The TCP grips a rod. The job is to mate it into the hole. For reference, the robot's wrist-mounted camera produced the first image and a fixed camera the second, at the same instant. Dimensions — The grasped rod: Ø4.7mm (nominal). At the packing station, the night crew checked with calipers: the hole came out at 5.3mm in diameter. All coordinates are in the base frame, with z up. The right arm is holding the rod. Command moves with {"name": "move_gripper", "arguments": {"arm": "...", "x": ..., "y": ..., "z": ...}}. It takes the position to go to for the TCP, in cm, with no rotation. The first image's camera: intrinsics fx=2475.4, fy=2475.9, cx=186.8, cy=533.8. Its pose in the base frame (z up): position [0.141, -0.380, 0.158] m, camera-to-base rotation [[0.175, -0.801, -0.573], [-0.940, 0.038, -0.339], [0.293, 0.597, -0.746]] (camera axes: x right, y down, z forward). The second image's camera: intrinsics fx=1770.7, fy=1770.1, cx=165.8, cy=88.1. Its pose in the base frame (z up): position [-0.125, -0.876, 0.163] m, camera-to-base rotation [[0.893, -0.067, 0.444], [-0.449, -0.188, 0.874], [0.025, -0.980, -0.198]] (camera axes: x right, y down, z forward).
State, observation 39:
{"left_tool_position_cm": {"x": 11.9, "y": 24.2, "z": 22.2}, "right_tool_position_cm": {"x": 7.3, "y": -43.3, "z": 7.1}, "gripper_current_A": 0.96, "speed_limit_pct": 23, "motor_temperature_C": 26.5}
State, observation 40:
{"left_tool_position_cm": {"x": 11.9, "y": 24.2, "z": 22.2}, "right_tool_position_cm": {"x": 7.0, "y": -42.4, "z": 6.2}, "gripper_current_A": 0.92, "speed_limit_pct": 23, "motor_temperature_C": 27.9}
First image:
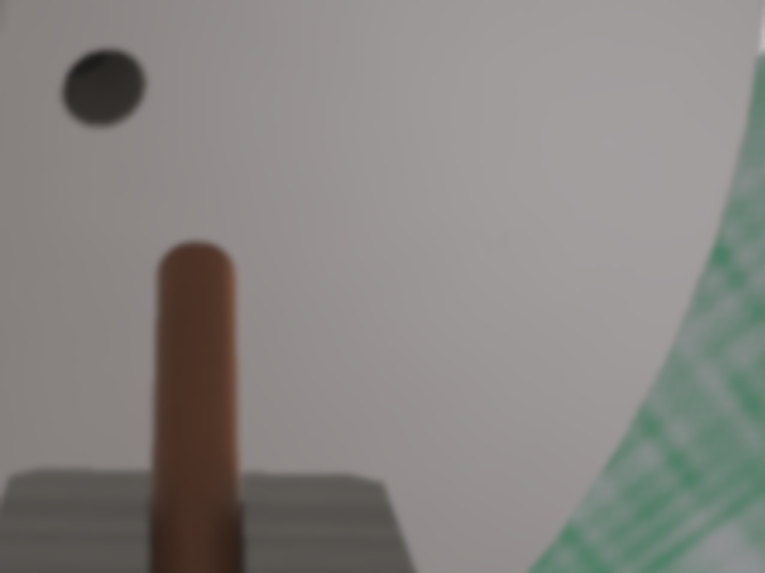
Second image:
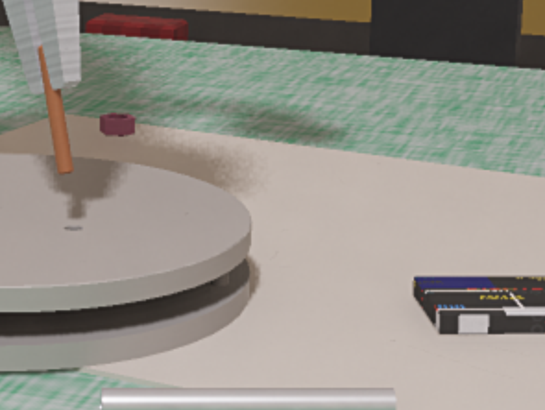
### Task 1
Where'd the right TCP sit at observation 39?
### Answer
{"x": 7.3, "y": -43.3, "z": 7.1}
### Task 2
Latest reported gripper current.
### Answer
0.92 A
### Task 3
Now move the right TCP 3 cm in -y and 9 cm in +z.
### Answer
{"name": "move_gripper", "arguments": {"arm": "right", "x": 7.0, "y": -45.4, "z": 15.2}}
